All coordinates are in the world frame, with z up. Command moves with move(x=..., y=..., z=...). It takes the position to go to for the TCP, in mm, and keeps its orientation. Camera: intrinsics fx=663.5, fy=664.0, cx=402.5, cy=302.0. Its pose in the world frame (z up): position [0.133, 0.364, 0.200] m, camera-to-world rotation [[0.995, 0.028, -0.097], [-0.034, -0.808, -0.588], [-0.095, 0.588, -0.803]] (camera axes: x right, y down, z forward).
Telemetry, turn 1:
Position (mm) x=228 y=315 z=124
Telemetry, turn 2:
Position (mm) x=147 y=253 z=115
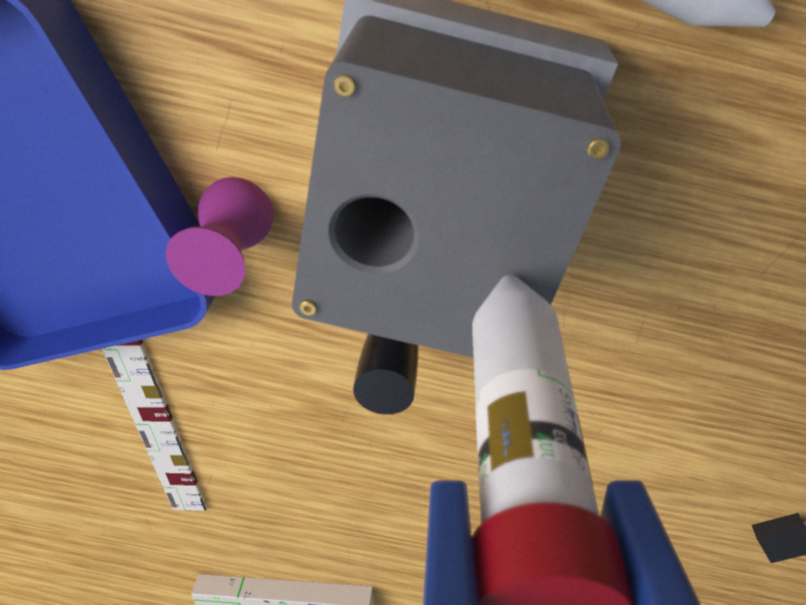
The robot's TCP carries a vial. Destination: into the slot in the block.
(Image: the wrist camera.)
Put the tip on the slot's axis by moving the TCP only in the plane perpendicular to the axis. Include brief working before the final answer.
Now at x=147 y=253 z=115
Move by x=-40 y=14 z=0
x: 147 - 40 = 107
y: 253 + 14 = 267
z: 115 + 0 = 115
So: move(x=107, y=267, z=115)
